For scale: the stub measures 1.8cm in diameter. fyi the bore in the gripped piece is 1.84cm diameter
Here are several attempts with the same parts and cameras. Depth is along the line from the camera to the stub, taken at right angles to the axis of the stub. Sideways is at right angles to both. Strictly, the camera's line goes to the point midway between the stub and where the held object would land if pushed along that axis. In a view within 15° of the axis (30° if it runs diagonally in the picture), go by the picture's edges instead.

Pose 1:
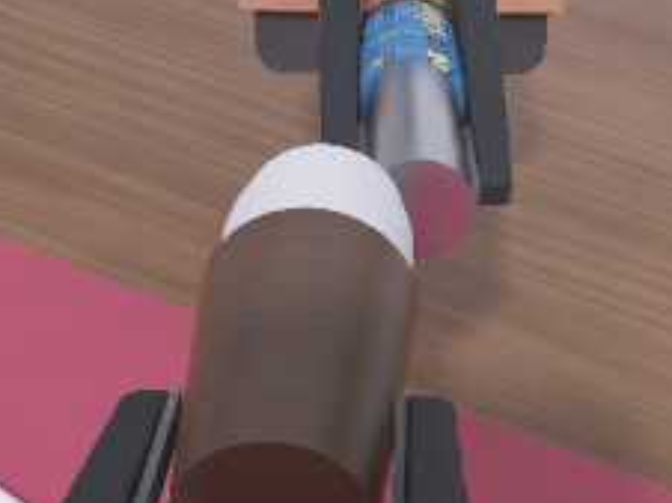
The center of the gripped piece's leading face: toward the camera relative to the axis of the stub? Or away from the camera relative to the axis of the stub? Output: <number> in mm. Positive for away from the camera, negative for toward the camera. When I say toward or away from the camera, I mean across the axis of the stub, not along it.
-0.3
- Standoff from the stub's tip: 2.6 mm

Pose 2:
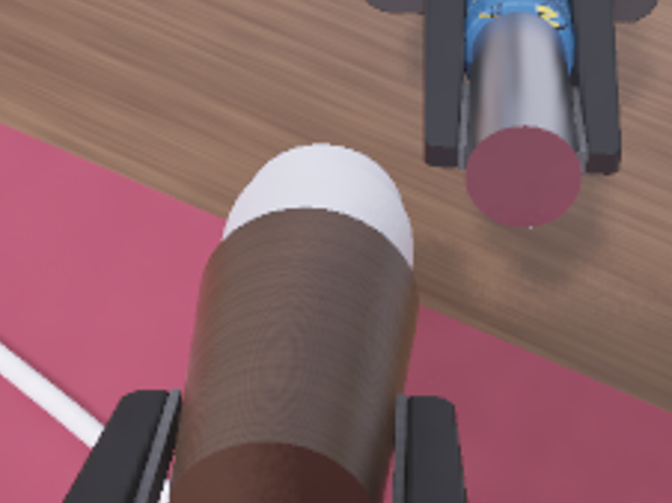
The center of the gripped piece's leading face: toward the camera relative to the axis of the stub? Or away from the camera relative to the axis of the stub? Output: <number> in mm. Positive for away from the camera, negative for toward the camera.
10.3
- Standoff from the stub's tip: 0.9 mm

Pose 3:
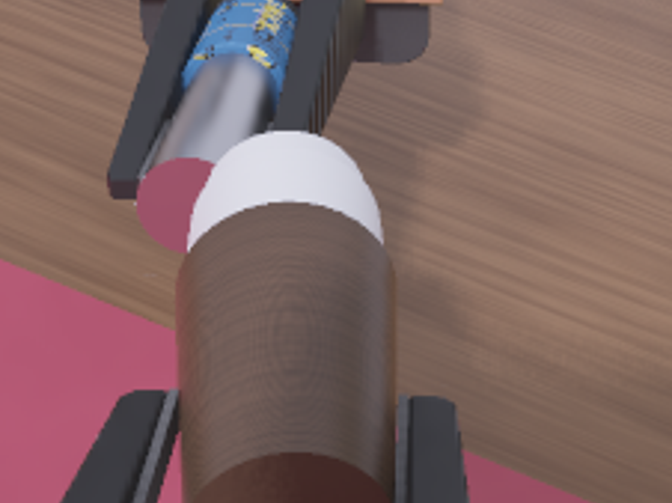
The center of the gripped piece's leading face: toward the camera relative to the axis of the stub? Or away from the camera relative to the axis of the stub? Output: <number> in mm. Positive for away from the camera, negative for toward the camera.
-10.0
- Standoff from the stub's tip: 7.3 mm

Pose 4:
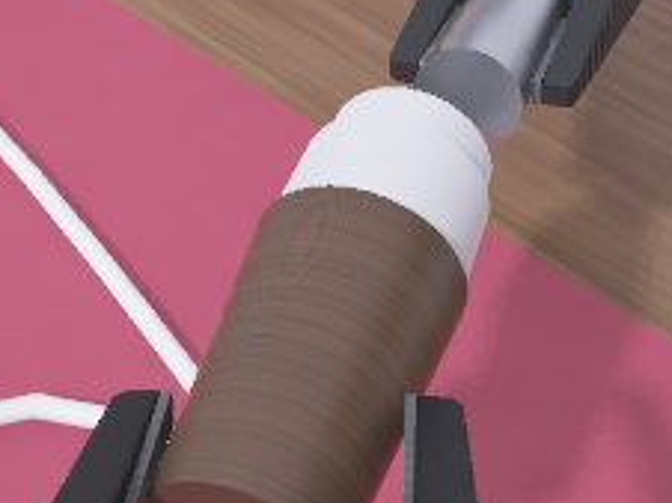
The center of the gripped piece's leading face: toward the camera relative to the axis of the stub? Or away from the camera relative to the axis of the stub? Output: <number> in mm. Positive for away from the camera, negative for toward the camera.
5.3
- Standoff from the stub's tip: 12.9 mm

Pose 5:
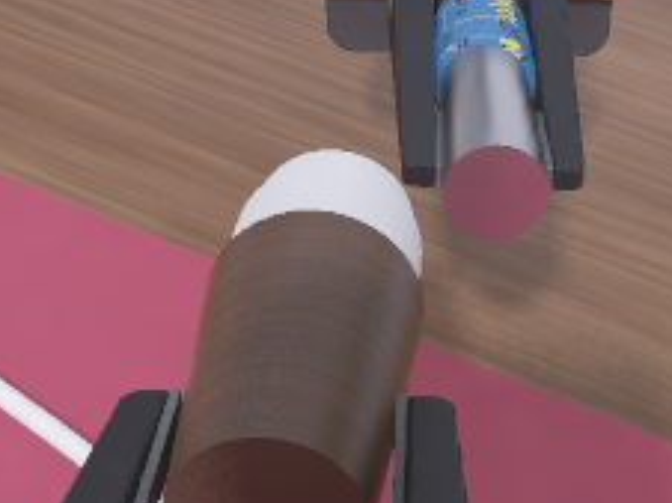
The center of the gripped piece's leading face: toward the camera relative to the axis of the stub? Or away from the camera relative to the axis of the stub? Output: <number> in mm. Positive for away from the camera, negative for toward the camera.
-0.9
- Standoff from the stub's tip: 12.5 mm

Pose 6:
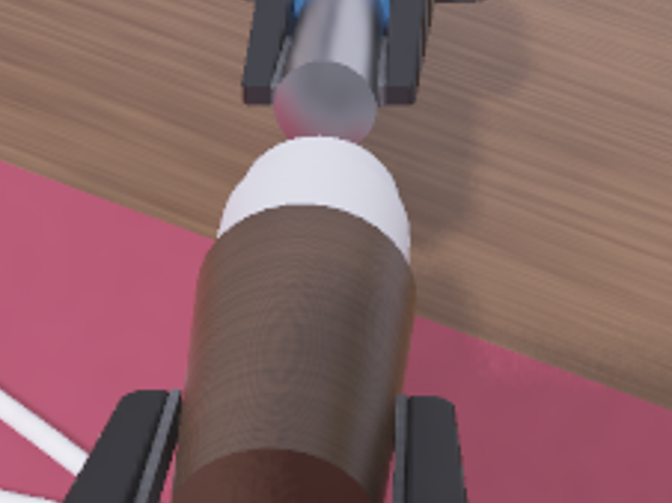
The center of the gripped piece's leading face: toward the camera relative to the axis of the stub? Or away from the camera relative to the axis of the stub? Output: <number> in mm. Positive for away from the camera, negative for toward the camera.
4.7
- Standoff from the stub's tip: 26.7 mm

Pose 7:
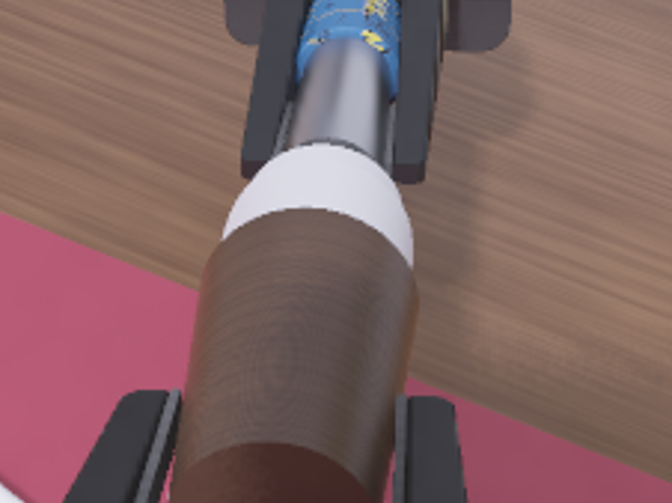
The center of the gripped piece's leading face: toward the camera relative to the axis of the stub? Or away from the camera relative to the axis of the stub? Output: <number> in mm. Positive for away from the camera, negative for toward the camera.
0.0
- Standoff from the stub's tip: 9.9 mm

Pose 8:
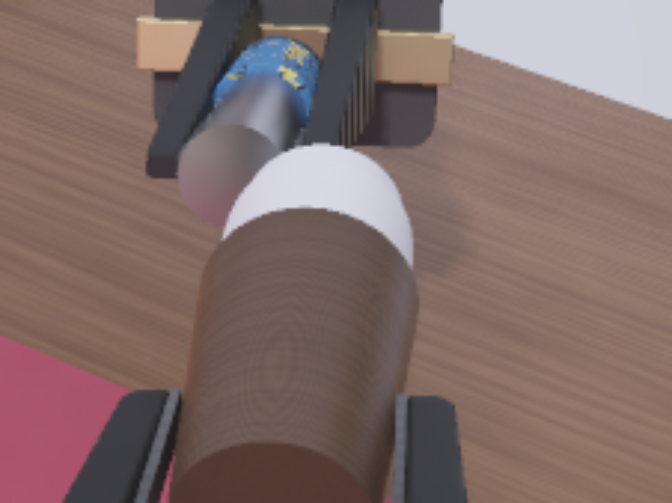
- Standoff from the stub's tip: 11.4 mm
